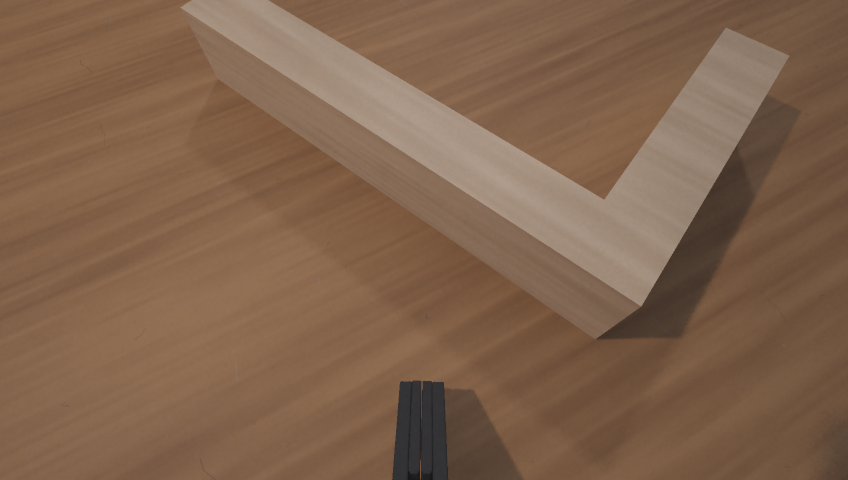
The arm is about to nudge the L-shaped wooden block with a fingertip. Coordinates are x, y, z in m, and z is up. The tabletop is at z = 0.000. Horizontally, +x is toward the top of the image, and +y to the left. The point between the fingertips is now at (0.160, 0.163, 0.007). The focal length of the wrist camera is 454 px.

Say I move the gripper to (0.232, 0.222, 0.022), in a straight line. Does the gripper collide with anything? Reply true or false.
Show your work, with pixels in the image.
Path of the gripper's tip: (421, 401) to (225, 142)
Height above the table: 0.007 m to 0.022 m
Nothing is in the way.
Answer: false
